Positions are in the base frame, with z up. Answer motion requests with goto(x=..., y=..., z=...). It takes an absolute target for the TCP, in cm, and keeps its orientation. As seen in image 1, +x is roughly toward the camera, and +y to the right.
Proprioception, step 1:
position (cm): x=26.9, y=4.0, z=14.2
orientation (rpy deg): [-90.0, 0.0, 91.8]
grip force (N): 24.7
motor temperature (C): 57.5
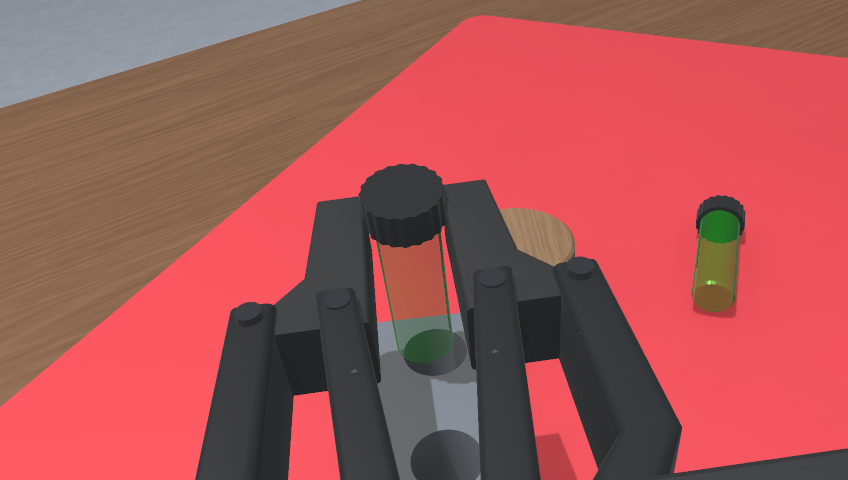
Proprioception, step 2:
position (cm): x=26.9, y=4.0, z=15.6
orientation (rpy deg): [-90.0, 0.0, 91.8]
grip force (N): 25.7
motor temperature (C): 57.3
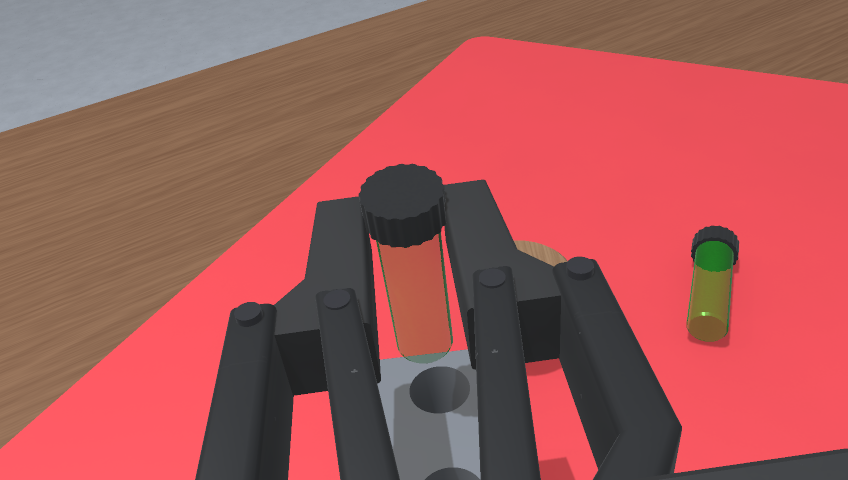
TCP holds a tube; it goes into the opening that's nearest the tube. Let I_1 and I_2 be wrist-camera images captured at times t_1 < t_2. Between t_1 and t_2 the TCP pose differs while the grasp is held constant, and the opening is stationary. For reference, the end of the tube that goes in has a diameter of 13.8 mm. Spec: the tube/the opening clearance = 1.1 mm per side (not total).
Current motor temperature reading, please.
57.3 C
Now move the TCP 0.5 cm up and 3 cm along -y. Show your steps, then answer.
Now at x=26.9, y=4.0, z=15.6
Move by x=0.0, y=-3.0, z=0.5
x: 26.9 + 0.0 = 26.9
y: 4.0 - 3.0 = 1.0
z: 15.6 + 0.5 = 16.1
=> goto(x=26.9, y=1.0, z=16.1)
